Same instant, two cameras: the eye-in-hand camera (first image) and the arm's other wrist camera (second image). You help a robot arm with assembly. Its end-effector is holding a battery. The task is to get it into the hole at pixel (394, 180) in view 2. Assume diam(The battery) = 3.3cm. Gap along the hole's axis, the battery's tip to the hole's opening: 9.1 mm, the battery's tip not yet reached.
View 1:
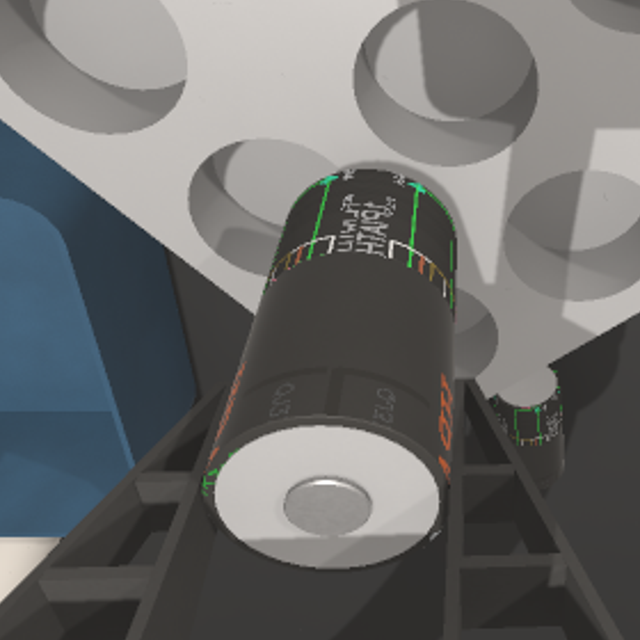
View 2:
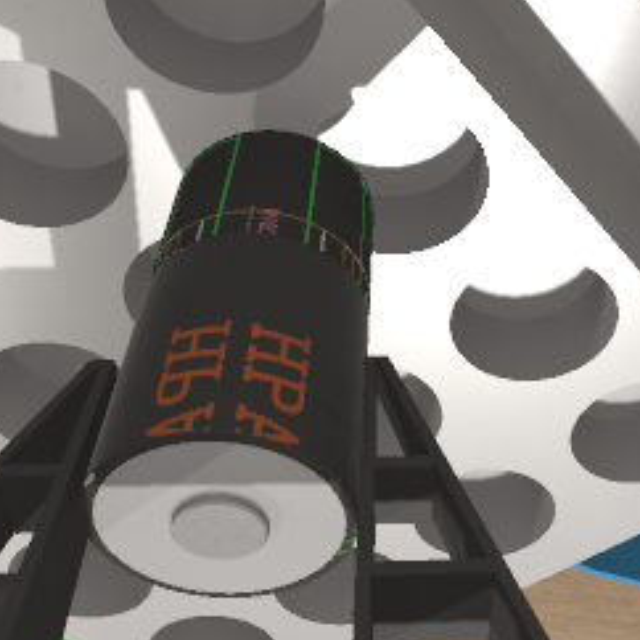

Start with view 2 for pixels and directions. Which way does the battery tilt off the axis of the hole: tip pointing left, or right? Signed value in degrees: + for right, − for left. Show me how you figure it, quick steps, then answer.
Tip at (276, 209)
50 mm back along its center line: (234, 448)
If it were straight, that would be at (238, 445)
The difference has a component of 3.6 px left
At about 7.94 px/mm, that's 3.6 / 7.94 = 0.5 mm
Its back end leans asin(0.5 / 50) = 1° that way, so its tip points right
Answer: 1
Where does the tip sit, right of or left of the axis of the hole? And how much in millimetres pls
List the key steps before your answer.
Tip at (276, 209), hole at (394, 180)
Gap along the axis ≈ 9.1 mm
Pushed straight in, it lands at (281, 179)
Its miss has a component of 112.6 px left
Scale that way ≈ 5.65 px/mm
Offset = 112.6 / 5.65 = 19.9 mm
Answer: Left, 19.9 mm
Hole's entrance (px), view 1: (276, 212)
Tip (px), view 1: (372, 240)
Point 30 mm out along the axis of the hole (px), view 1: (242, 310)
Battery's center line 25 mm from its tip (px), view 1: (357, 325)
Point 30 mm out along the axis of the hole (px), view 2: (394, 293)
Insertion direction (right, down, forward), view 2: [-0.05, -0.58, 0.82]
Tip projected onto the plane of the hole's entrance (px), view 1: (376, 214)
